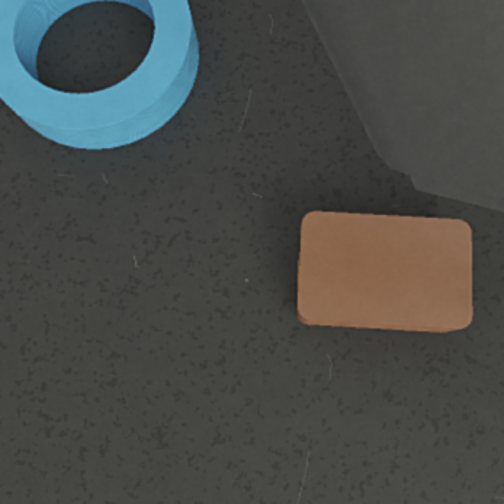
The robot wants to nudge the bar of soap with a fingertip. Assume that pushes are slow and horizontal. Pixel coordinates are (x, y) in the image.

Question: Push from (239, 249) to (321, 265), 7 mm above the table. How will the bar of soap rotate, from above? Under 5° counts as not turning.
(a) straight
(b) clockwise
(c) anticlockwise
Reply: a
